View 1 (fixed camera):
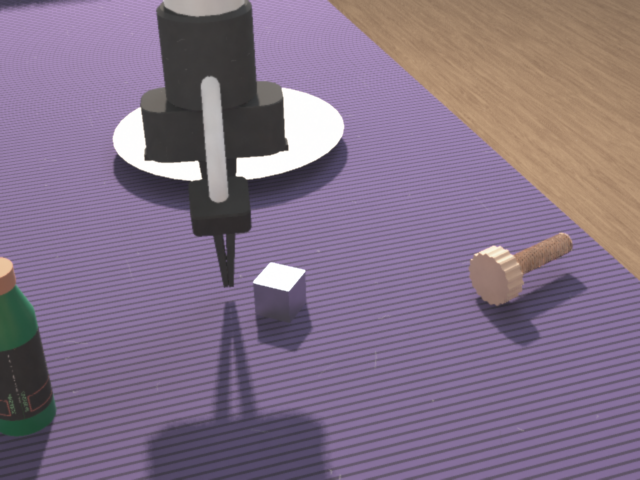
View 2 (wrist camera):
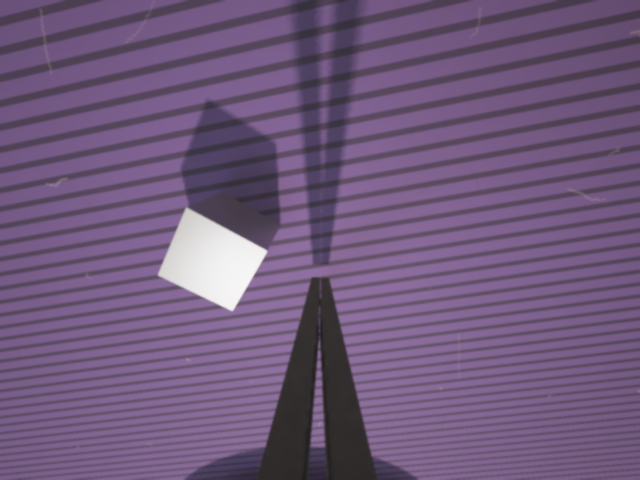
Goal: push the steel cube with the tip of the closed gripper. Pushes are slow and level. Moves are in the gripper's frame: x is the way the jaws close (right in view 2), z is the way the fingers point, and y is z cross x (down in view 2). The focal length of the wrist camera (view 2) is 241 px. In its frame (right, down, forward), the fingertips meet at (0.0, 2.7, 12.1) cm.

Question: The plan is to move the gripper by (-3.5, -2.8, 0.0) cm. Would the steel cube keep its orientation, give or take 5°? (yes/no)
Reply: no

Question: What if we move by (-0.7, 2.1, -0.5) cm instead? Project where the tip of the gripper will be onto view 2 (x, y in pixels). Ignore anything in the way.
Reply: (305, 334)

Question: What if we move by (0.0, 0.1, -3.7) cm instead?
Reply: (319, 356)

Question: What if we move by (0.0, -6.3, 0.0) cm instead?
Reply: (322, 163)

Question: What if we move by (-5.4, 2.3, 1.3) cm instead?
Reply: (226, 313)
